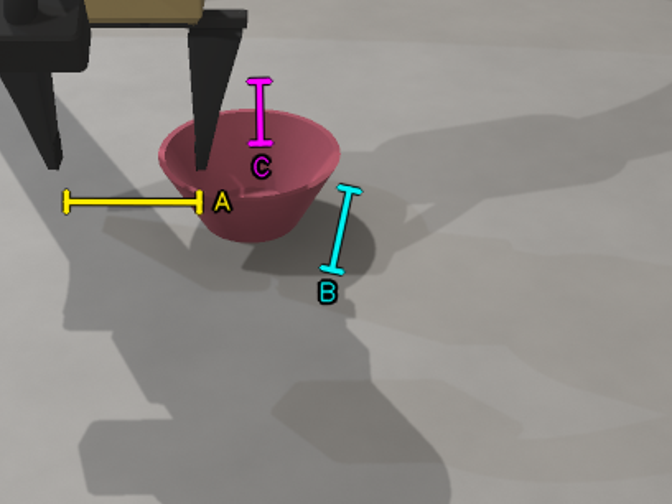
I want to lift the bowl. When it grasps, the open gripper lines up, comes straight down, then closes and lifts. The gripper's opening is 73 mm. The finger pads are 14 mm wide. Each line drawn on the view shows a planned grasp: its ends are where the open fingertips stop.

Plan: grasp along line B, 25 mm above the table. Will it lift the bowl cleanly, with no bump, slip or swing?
No.
